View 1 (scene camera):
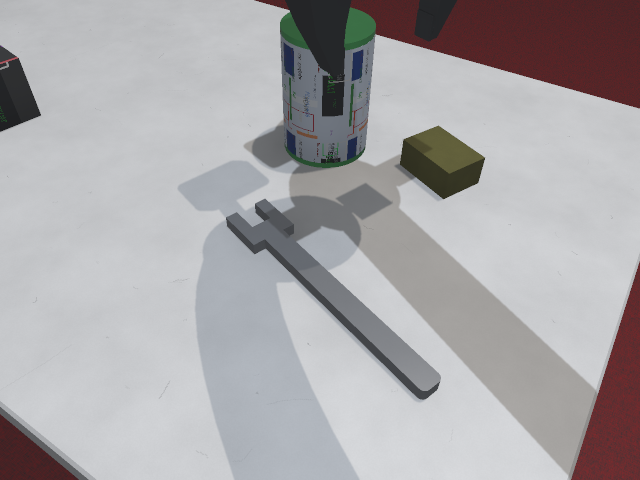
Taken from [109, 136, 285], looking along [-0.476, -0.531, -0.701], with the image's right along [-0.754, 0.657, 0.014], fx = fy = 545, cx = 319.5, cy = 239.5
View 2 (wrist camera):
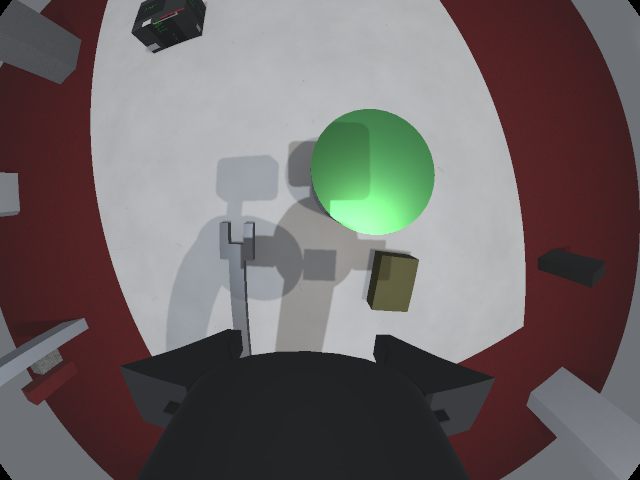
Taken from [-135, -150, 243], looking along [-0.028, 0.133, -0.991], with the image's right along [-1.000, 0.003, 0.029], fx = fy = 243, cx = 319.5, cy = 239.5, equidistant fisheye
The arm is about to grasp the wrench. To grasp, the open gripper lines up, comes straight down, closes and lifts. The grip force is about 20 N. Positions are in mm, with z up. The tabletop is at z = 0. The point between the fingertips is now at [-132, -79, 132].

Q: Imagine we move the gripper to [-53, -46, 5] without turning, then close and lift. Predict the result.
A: It's held firmly, and lifts cleanly.

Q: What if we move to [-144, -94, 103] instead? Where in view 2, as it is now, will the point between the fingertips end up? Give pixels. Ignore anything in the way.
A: [328, 299]

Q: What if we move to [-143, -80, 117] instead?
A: [327, 331]

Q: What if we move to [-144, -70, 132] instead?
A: [331, 357]

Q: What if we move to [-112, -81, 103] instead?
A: [278, 318]

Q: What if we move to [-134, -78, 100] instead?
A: [312, 321]

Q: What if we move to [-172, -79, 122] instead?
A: [378, 332]

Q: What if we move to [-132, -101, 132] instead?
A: [307, 307]

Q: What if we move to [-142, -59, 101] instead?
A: [324, 345]
